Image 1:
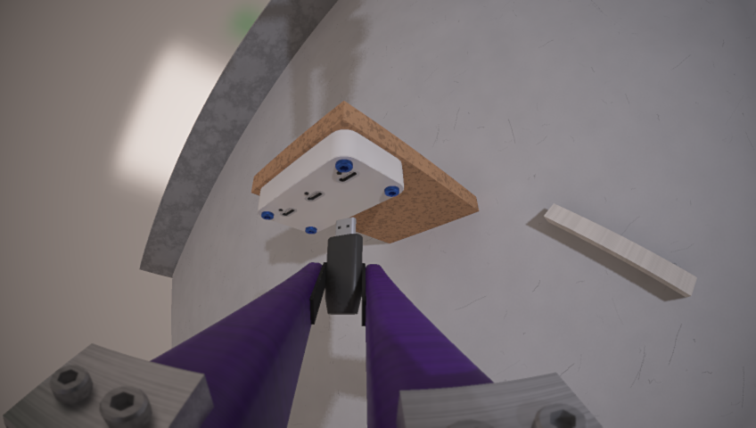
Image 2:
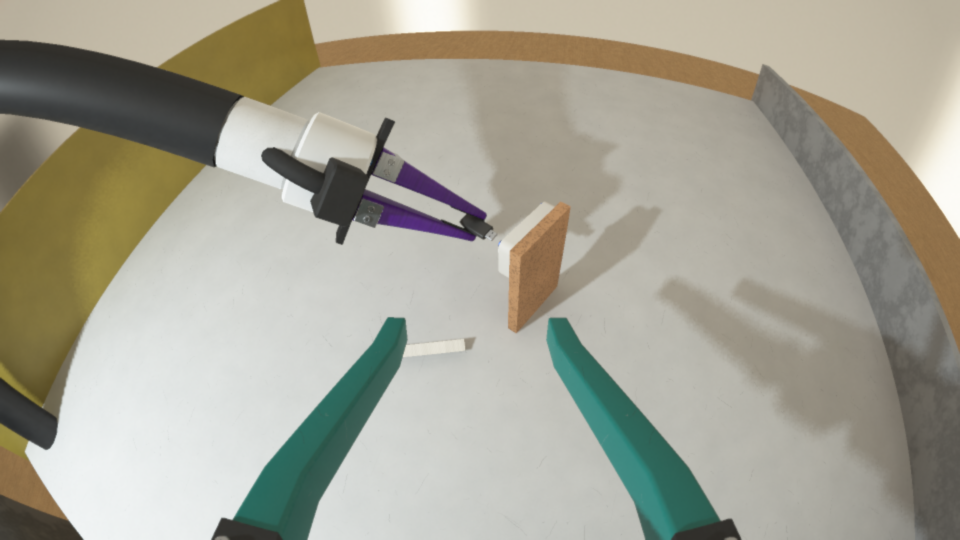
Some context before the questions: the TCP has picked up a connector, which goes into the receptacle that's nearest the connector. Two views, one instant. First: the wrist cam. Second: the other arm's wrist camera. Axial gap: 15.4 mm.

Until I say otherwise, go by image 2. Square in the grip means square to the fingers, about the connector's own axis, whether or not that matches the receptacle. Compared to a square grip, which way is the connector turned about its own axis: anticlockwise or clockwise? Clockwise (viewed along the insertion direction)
Anticlockwise

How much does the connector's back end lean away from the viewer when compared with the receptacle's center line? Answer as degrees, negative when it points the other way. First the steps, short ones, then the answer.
Tip at (494, 237)
30 mm back along its center line: (467, 220)
If it were straight, that would be at (466, 221)
The difference has a component of 0.7 px away from the viewer
At about 0.62 px/mm, that's 0.7 / 0.62 = 1.1 mm
Its back end leans asin(1.1 / 30) = 2° that way, so its tip points toward the viewer
=> +2

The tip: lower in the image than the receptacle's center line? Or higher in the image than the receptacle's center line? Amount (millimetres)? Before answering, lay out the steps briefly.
Tip at (494, 237), receptacle at (506, 246)
Gap along the axis ≈ 15.4 mm
Pushed straight in, it lands at (510, 245)
Its miss has a component of 2.0 px toward the top of the picture
Scale that way ≈ 1.29 px/mm
Offset = 2.0 / 1.29 = 1.6 mm
=> Higher, 1.6 mm

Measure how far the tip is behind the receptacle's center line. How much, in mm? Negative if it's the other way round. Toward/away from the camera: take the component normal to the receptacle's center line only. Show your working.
Image 2: tip at (494, 237), receptacle at (506, 246)
Image 1: tip at (345, 219), receptacle at (347, 176)
Let g be the gap along the axis, d the offset away from image 2's camera, and s the offset downward in image 2
s ≈ -1.6 mm
In image 2 it looks 11.9 mm out along the axis: 0.91 g - 0.41 d = 11.9
In image 1 it looks 15.9 mm out along the axis: 0.84 g + 0.53 d - 0.1 s = 15.9
Solving: g = 15.4 mm, d = 5.2 mm
=> +5.2

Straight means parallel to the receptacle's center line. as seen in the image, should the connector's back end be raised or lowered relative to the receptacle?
it should be lowered.

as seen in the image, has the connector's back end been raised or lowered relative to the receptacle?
it's been raised.

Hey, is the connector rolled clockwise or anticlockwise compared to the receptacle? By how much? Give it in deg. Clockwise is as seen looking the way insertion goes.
Clockwise, 17°
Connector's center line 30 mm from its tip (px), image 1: (342, 300)
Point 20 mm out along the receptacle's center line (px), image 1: (347, 225)
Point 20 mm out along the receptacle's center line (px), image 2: (486, 235)
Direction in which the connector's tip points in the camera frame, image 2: [0.72, 0.51, -0.46]
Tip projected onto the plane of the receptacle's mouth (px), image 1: (346, 184)
